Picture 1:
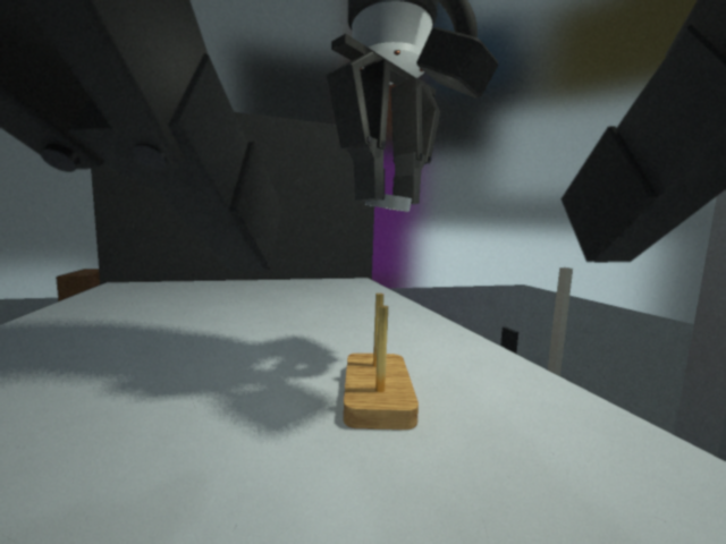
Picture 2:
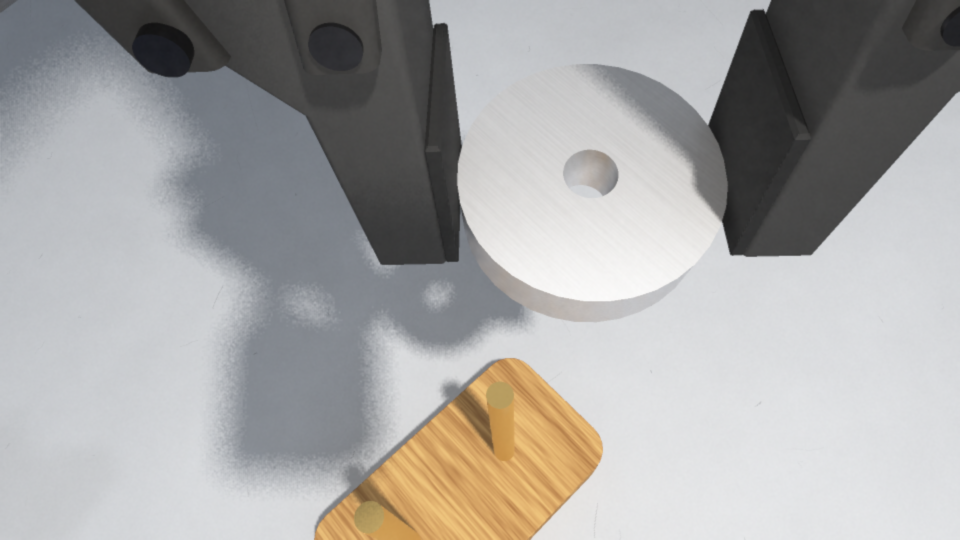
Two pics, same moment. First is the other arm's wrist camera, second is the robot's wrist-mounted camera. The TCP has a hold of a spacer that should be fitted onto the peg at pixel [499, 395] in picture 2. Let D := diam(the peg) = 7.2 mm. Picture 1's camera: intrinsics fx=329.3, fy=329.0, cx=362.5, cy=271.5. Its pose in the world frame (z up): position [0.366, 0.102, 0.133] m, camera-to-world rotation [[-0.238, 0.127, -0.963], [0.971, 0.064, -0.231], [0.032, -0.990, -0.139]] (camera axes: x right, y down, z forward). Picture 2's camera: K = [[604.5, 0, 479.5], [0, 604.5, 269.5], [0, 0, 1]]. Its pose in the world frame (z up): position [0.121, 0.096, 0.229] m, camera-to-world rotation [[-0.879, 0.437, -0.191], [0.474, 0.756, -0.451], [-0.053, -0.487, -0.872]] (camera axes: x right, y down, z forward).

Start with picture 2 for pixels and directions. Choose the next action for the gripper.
Swing the spacer's rear end 9 deg away from the viewer, pivoting on its leading end. Move the spacer 1.40 cm to the left and 0.91 cm toward the viewer. Then slide it straight on.
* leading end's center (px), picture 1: (386, 207)
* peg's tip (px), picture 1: (379, 293)
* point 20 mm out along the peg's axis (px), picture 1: (380, 270)
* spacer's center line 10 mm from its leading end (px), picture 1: (388, 195)
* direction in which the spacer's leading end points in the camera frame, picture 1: [-0.16, 0.96, 0.23]
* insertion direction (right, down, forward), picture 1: [-0.03, 0.99, 0.14]
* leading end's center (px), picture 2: (581, 207)
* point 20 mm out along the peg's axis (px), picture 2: (497, 368)
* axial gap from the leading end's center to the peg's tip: 7.15 cm
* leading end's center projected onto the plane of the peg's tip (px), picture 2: (556, 364)
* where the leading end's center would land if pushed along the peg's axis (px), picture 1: (383, 290)

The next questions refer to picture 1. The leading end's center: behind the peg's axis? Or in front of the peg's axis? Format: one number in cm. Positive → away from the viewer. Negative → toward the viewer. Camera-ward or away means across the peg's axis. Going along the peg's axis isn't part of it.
1.65

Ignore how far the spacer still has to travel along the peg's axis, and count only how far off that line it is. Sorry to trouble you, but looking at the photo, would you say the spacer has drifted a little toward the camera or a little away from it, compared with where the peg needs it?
away

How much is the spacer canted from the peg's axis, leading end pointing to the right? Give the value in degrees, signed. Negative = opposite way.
-7

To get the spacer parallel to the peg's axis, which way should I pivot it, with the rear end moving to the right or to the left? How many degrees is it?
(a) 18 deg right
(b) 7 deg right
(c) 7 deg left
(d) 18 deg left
c
